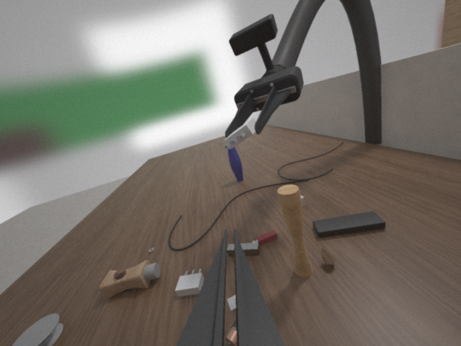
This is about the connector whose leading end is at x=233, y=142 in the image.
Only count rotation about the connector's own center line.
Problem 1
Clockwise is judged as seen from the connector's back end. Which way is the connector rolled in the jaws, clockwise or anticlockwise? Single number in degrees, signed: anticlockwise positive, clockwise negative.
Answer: -20
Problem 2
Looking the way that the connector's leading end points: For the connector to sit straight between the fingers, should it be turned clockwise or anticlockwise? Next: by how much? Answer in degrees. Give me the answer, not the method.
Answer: Anticlockwise, 20°
